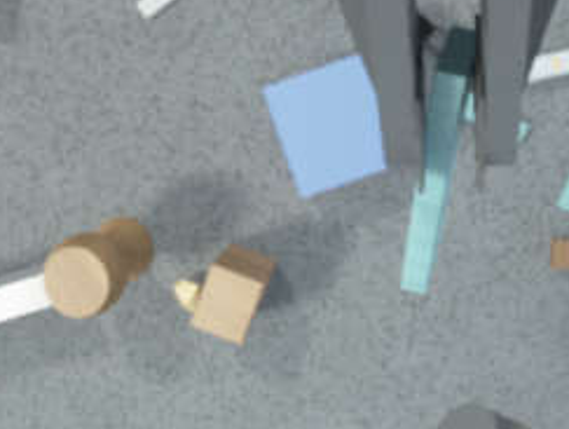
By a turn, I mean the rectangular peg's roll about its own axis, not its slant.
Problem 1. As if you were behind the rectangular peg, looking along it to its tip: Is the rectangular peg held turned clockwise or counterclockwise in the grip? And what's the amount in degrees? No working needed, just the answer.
clockwise, 12 degrees

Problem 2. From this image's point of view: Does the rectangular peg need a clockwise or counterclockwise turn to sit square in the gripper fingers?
counterclockwise

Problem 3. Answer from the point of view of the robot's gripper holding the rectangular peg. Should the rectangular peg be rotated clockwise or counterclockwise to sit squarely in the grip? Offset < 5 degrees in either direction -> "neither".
counterclockwise
